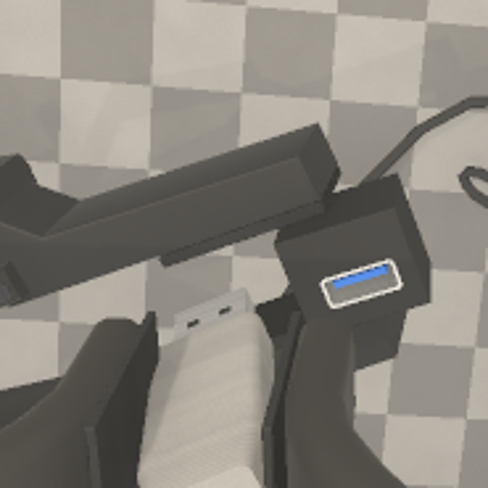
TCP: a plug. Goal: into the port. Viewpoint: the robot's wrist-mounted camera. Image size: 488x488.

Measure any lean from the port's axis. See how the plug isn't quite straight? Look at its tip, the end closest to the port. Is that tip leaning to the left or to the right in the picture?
Left

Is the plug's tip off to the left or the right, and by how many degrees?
The left, 10°

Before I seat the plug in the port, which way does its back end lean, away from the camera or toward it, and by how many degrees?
Toward the camera, by 3 degrees.

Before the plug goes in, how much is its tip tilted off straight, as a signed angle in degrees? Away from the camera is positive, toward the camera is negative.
+3°

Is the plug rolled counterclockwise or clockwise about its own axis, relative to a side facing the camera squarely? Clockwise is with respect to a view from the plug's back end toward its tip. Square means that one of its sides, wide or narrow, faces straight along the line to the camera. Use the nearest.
Counterclockwise

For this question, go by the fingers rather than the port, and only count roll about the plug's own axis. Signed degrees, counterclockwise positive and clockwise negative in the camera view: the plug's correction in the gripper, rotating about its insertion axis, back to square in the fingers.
-19°

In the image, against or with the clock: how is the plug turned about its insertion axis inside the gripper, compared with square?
against the clock

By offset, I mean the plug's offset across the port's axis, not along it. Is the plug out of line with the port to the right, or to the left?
left

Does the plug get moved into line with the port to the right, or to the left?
right

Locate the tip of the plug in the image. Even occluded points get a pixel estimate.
[215, 310]

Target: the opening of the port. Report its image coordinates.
[361, 284]

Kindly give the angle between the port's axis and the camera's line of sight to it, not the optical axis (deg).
28

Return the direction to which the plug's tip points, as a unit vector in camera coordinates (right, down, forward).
[-0.18, -0.29, 0.94]

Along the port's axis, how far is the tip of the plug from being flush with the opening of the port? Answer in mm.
10 mm

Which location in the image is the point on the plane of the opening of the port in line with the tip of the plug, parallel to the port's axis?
[227, 282]

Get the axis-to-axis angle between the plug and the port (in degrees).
11
